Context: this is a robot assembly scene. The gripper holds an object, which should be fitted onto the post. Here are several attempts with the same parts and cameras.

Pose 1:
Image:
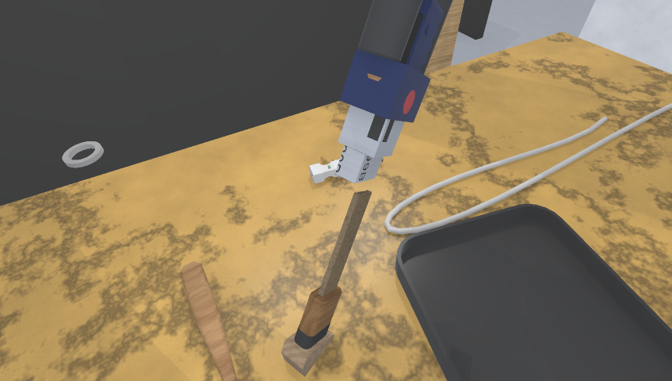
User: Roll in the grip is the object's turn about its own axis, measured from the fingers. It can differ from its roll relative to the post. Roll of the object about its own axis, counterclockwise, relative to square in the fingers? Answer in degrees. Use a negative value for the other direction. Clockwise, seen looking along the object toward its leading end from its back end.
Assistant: 0.0
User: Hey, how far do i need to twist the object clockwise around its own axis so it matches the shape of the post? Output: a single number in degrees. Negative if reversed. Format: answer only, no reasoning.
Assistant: 2.2

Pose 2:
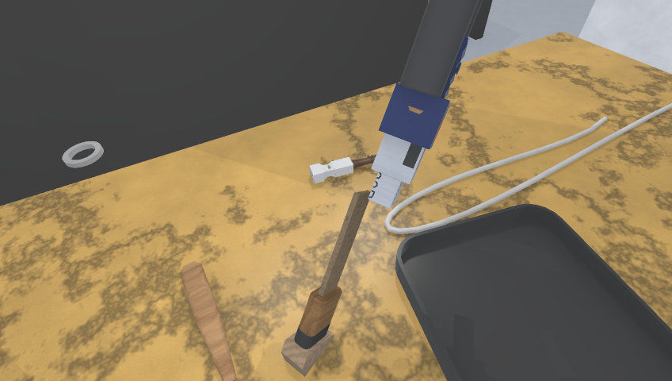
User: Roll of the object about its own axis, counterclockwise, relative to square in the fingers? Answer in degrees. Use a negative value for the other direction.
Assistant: 0.0
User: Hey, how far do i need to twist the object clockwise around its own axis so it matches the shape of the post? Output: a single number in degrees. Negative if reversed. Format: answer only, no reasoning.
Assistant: 13.3

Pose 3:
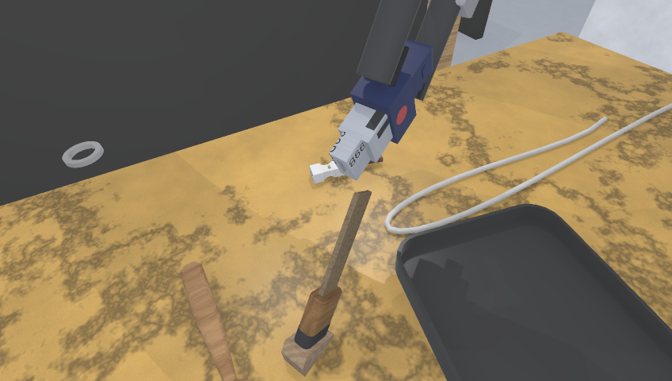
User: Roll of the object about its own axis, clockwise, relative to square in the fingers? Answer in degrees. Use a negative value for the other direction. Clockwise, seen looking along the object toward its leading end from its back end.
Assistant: 0.5
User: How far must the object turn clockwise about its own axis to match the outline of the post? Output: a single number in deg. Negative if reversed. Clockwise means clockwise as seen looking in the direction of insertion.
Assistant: 0.0

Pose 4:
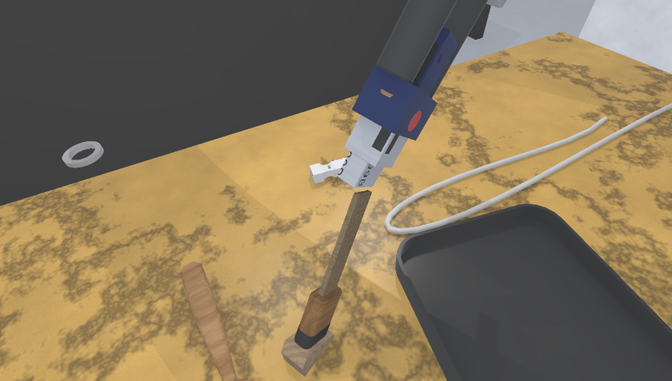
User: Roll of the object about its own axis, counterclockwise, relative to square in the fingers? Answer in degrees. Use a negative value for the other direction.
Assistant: 0.0
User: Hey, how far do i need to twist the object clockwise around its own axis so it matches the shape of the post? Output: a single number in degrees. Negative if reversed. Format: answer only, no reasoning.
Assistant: 0.0

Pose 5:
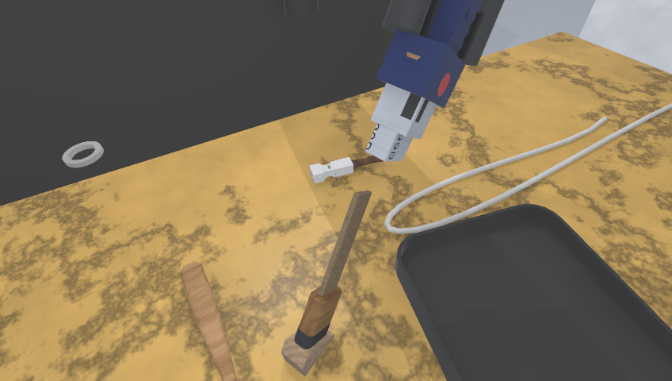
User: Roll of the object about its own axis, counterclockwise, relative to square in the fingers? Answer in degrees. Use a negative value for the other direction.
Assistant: 29.1
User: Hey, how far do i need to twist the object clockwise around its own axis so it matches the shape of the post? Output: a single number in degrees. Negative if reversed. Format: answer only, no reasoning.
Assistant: -0.4

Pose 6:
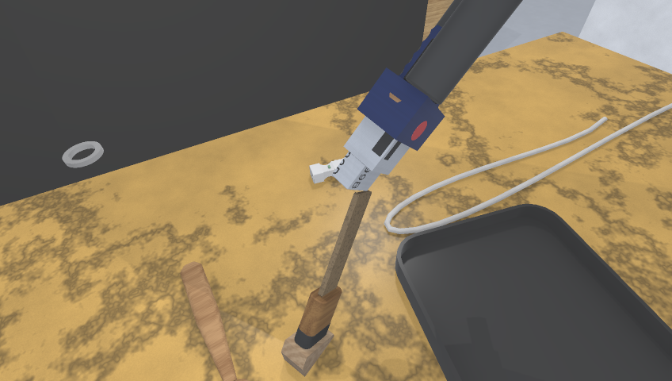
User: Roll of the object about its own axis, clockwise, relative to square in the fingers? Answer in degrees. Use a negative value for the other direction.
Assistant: 30.1
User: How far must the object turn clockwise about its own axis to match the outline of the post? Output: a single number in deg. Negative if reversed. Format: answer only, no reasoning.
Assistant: -1.7

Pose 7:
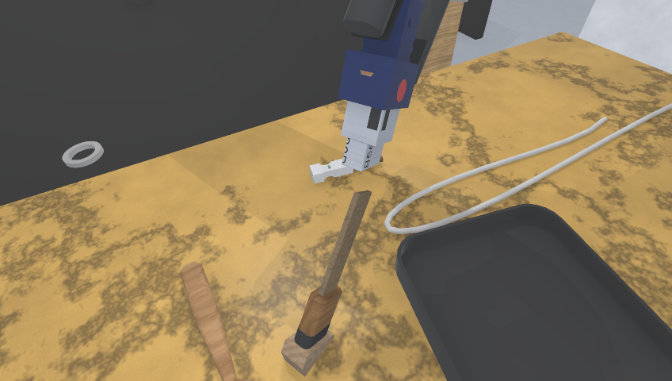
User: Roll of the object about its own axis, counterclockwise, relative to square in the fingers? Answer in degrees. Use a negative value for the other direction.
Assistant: 6.6
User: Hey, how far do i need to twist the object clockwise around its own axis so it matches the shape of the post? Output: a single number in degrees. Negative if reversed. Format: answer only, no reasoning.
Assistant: 3.9

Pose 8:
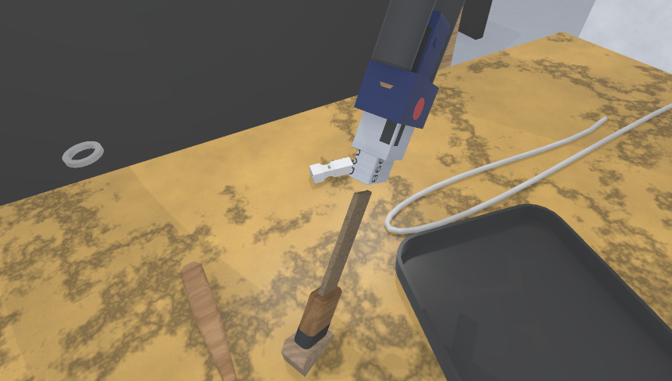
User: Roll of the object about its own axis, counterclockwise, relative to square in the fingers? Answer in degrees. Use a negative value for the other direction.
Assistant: 0.0
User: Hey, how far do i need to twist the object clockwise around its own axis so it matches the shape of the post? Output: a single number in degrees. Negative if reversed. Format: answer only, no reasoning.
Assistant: 0.0
